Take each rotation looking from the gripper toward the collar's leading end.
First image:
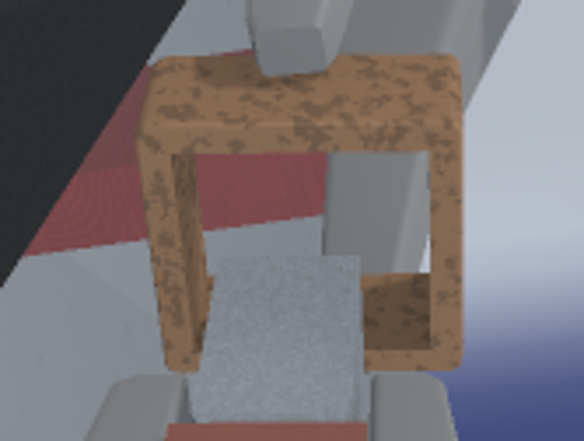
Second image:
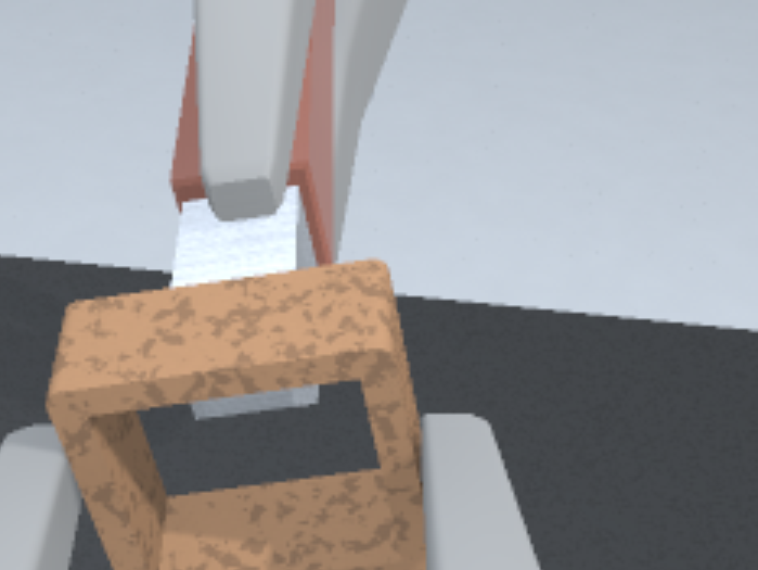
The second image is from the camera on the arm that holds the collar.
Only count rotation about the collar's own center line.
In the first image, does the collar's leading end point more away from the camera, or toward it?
toward
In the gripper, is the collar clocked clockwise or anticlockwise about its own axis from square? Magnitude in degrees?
anticlockwise, 8 degrees
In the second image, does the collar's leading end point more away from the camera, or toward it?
away
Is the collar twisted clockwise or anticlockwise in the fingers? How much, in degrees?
anticlockwise, 8 degrees
